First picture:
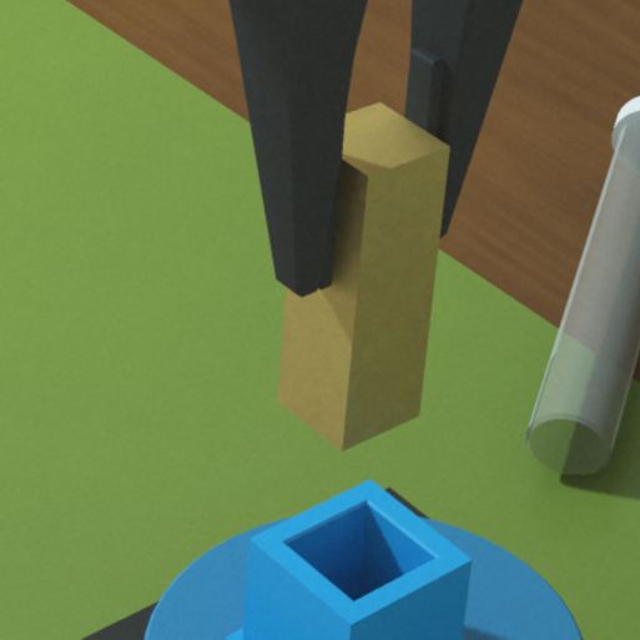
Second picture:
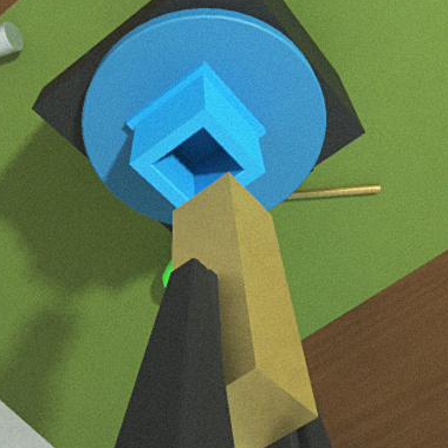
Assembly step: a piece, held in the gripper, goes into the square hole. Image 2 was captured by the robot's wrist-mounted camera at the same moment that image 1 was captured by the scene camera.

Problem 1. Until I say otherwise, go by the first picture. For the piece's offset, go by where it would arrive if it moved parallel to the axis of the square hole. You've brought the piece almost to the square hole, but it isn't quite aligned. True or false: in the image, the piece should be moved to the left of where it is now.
False
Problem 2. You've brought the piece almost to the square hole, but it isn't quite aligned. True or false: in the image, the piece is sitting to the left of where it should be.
True
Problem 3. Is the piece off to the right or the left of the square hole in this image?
The left
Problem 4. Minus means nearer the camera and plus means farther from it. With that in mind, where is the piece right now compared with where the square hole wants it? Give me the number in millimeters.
+4.8 mm
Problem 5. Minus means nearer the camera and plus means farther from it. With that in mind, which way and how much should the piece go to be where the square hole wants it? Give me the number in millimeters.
-4.8 mm
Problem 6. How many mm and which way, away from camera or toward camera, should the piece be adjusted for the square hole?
4.8 mm toward the camera.
